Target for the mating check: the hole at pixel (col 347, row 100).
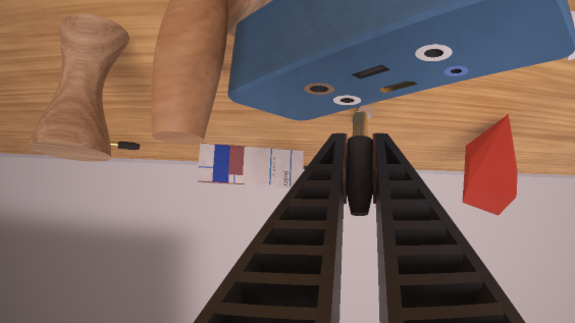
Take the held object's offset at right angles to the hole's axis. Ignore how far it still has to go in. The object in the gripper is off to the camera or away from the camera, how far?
To the camera, 4.6 mm.

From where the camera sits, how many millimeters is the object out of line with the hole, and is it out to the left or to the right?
5.0 mm, to the right

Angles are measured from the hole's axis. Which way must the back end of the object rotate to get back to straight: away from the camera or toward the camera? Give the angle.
Away from the camera, 10°
